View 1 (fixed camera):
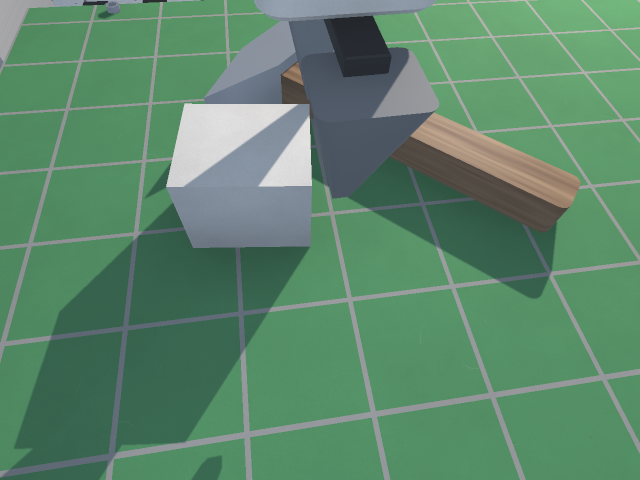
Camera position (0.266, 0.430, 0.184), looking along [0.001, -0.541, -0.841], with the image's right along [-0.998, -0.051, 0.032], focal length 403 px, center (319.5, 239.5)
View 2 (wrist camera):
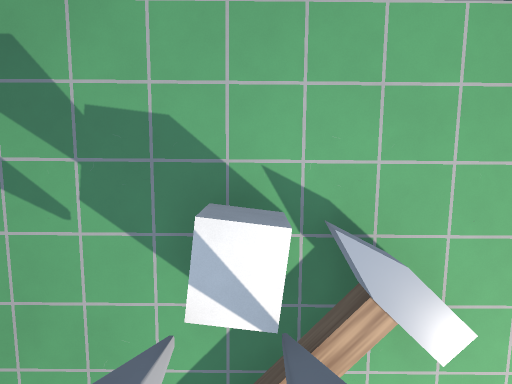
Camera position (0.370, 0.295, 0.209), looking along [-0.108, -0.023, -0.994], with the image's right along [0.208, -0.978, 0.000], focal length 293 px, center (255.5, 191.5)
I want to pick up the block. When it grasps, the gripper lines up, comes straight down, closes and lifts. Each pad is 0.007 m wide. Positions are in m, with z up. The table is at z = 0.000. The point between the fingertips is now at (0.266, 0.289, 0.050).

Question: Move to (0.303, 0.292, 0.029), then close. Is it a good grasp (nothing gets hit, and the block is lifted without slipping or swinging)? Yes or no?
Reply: Yes
